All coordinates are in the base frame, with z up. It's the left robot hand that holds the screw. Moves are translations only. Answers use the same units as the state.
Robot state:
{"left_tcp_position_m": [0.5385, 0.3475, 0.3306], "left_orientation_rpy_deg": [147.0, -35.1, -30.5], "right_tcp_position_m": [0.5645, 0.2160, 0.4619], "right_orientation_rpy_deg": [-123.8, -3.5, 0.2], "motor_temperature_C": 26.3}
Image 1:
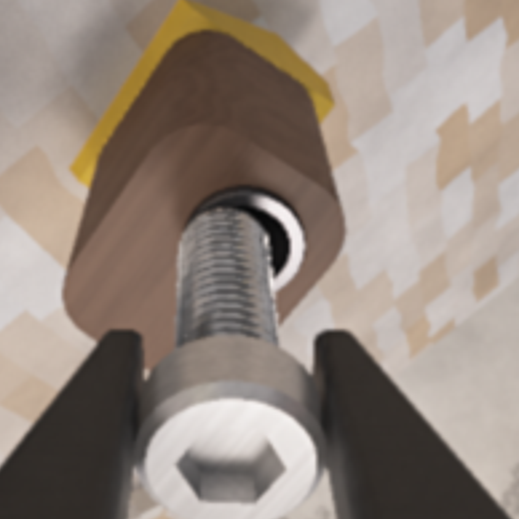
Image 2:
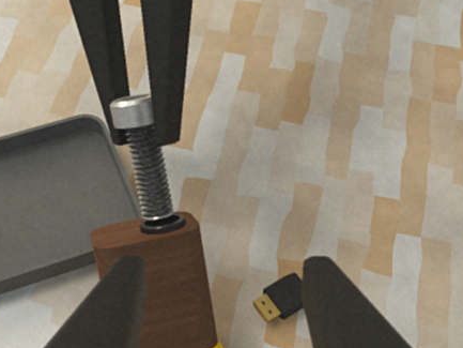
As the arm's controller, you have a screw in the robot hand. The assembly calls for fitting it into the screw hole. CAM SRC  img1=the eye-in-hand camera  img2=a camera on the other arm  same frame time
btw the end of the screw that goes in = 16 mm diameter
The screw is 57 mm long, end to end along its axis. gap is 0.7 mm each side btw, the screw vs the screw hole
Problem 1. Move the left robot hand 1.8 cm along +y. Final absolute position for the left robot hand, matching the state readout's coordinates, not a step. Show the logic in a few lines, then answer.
Now at [0.5385, 0.3475, 0.3306]
Move by [0.0000, 0.0180, 0.0000]
x: 0.5385 + 0.0000 = 0.5385
y: 0.3475 + 0.0180 = 0.3655
z: 0.3306 + 0.0000 = 0.3306
Answer: [0.5385, 0.3655, 0.3306]
